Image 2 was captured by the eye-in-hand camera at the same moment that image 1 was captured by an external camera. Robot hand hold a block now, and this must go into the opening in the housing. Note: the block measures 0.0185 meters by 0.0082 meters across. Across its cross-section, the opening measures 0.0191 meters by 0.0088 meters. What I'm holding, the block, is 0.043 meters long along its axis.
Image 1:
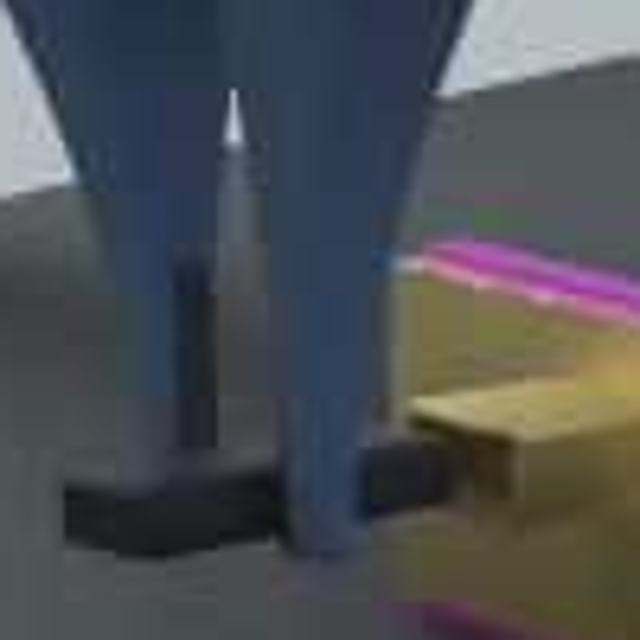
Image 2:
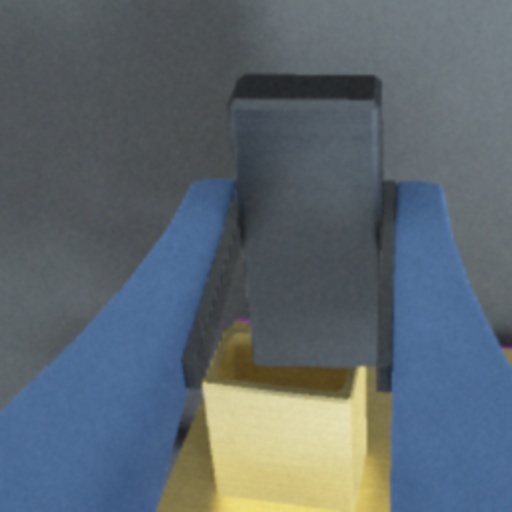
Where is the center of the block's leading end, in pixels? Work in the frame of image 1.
(411, 461)
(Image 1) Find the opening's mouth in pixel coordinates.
(459, 466)
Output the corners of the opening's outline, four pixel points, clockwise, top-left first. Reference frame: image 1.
(411, 414), (511, 446), (509, 519), (410, 484)
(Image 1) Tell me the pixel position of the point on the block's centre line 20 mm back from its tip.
(274, 486)
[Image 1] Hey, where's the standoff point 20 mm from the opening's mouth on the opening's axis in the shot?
(323, 491)
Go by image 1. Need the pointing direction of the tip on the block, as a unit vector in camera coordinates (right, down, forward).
[0.76, -0.08, 0.64]
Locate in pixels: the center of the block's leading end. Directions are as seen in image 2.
(319, 348)
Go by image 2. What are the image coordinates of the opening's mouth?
(285, 361)
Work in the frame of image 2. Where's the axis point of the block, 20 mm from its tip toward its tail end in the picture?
(314, 238)
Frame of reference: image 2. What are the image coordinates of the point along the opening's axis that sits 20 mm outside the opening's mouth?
(277, 254)
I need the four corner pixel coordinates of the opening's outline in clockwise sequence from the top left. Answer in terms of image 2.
(232, 332), (353, 345), (343, 392), (213, 377)
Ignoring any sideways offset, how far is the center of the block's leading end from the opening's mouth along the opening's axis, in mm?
3.1 mm
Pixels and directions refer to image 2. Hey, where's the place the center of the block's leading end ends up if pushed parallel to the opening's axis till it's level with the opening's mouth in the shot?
(320, 364)
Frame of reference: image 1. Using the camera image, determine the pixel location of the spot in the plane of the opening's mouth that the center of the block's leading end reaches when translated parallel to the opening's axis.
(432, 458)
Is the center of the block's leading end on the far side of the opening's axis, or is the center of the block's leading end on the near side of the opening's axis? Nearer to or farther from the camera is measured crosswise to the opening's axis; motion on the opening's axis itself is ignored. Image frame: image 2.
Near side
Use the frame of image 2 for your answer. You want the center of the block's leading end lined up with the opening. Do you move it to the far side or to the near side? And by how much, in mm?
1.4 mm to the far side
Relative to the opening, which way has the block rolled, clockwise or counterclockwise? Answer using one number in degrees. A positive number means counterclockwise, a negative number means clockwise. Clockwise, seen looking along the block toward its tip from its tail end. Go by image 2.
7
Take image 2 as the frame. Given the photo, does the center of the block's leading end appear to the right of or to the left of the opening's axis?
Right
